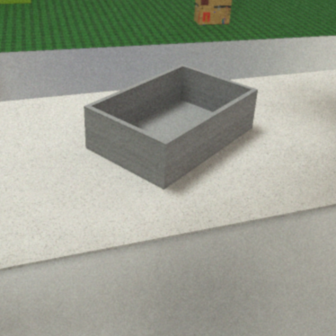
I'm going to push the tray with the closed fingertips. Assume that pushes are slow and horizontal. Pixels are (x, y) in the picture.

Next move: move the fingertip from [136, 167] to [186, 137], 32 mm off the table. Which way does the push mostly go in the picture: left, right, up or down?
right

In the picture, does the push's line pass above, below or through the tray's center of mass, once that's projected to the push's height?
Below it

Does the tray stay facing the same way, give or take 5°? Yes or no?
No
